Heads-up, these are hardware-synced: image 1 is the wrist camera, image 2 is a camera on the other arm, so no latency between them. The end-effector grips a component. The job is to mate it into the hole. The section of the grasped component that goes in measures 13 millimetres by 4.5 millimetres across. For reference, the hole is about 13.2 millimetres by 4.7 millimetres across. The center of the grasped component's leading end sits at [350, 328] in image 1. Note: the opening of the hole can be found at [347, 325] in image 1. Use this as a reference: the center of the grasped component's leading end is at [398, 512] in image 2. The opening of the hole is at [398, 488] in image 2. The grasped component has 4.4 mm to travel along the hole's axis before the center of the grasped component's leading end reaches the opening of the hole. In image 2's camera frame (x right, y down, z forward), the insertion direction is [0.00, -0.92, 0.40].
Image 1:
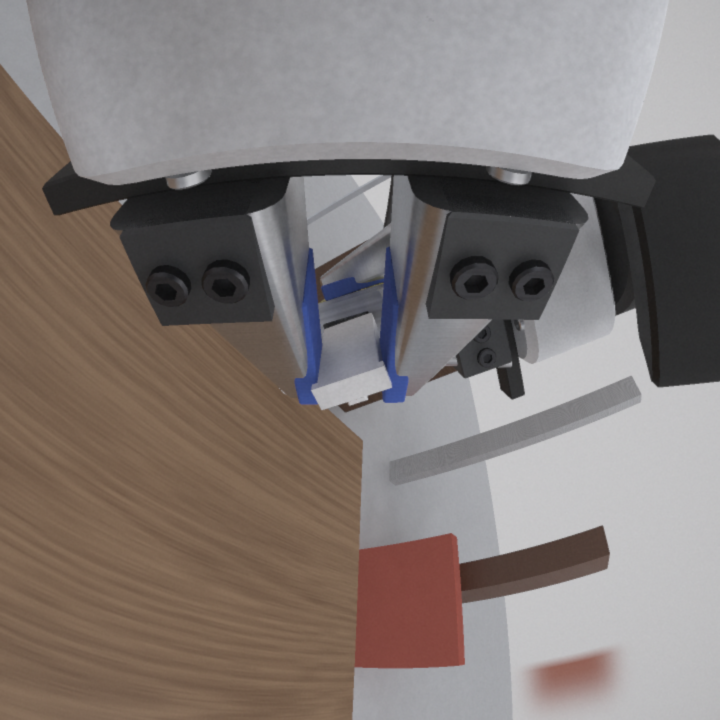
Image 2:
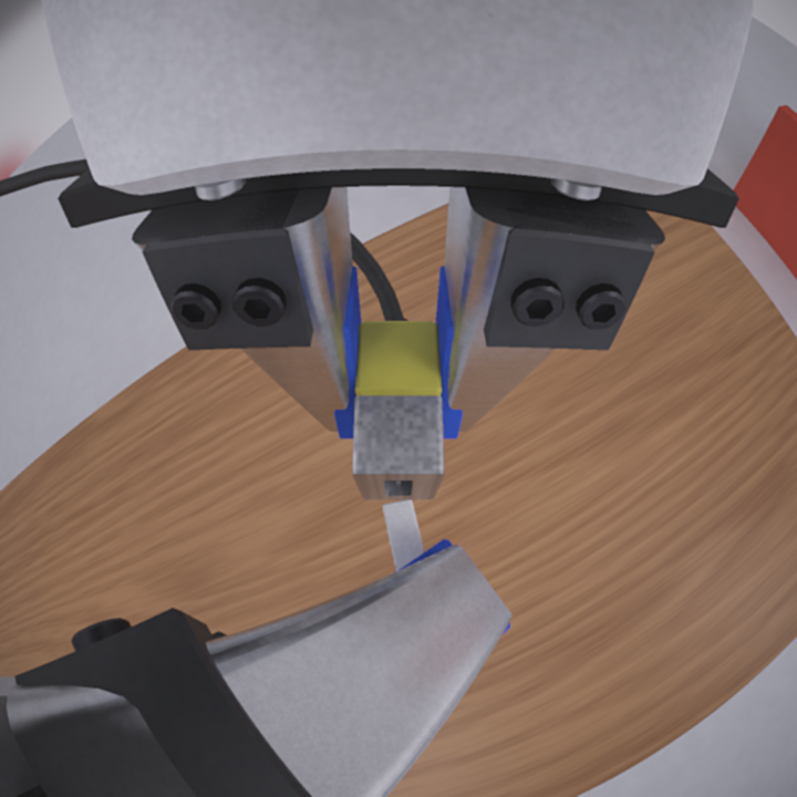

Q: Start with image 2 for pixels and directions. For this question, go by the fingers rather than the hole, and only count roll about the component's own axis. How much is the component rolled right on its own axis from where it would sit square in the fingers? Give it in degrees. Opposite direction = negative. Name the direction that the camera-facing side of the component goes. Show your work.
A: Across its tip, its midline runs from [384, 515] to [411, 509]
Square in the fingers, that would run from [385, 514] to [410, 511]
So it's rolled about 20° left
Answer: -20

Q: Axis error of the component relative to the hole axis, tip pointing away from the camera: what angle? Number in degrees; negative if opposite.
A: +8

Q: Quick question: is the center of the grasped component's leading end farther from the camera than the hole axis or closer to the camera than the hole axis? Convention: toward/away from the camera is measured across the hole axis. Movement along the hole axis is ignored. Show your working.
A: Image 2: tip at [398, 512], hole at [398, 488]
Image 1: tip at [350, 328], hole at [347, 325]
Let g be the gap along the axis, d the offset away from image 2's camera, and s the offset to the right in image 2
s ≈ 0.0 mm
In image 2 it looks 4.0 mm out along the axis: 0.98 g + 0.2 d = 4.0
In image 1 it looks 0.0 mm out along the axis: 0.32 g + 0.79 d + 0.52 s = 0.0
Solving: g = 4.4 mm, d = -1.8 mm
Answer: closer

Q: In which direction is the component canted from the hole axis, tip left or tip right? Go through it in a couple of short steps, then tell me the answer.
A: Tip at [398, 512]
10 mm back along its center line: [411, 571]
If it were straight, that would be at [398, 573]
The difference has a component of 13.3 px right
At about 6.38 px/mm, that's 13.3 / 6.38 = 2.1 mm
Its back end leans asin(2.1 / 10) = 12° that way, so its tip points left
Answer: left
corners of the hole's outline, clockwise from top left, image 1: [322, 324], [368, 310], [374, 327], [328, 340]
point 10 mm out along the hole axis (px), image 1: [339, 336]
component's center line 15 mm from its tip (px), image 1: [351, 355]
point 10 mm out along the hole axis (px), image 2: [398, 547]
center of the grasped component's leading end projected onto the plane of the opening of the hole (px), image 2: [398, 486]
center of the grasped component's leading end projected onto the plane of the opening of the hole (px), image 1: [353, 323]

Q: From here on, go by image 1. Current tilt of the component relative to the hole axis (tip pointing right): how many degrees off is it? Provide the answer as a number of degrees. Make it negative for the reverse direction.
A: -11

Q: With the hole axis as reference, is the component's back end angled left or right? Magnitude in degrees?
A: 11° right
